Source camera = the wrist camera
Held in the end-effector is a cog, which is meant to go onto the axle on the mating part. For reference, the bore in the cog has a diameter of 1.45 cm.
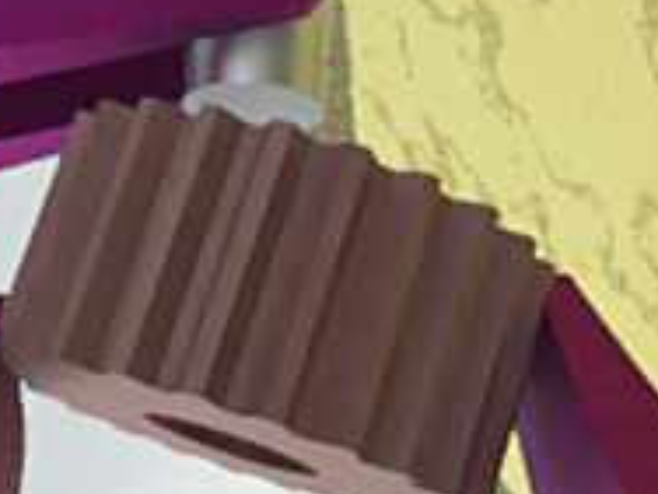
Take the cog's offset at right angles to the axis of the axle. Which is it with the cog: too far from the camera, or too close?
Too close to the camera, 4.2 mm.

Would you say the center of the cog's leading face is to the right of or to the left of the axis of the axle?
right

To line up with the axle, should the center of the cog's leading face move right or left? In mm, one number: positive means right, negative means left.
-5.3

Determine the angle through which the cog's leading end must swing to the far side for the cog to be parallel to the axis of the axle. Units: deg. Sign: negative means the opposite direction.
1

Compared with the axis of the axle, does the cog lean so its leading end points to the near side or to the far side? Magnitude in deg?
near side, 1°

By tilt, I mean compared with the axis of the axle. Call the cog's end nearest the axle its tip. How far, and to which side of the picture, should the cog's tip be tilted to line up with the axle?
14° to the left

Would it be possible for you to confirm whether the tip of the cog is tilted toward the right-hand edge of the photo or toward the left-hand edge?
It is tilted toward the right-hand edge.

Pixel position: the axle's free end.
(253, 109)

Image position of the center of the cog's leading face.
(308, 212)

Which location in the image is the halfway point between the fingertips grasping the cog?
(268, 353)

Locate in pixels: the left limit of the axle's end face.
(183, 104)

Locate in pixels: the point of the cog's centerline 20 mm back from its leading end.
(231, 443)

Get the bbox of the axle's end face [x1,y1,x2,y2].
[183, 82, 324, 134]

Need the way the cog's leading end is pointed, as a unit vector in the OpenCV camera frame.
[0.32, -0.92, 0.24]

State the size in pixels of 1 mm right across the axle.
11.5

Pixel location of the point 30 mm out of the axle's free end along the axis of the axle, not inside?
(226, 454)

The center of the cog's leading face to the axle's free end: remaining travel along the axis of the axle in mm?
10.2 mm

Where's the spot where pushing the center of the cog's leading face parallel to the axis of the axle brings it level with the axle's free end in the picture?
(316, 95)

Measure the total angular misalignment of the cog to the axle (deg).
14°
